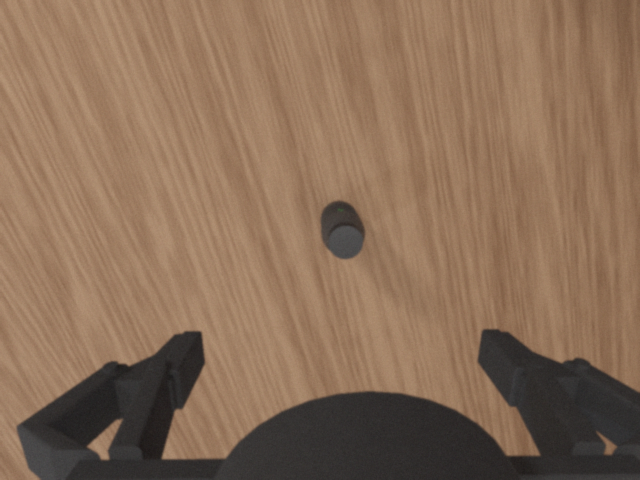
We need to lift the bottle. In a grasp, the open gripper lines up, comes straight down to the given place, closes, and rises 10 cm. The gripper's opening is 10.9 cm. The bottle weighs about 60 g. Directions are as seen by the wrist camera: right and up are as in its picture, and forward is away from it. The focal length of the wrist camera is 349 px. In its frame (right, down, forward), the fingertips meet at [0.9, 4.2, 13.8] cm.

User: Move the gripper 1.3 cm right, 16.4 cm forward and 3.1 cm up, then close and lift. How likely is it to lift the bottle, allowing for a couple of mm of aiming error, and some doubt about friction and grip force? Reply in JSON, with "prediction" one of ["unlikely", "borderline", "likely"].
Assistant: {"prediction": "unlikely"}
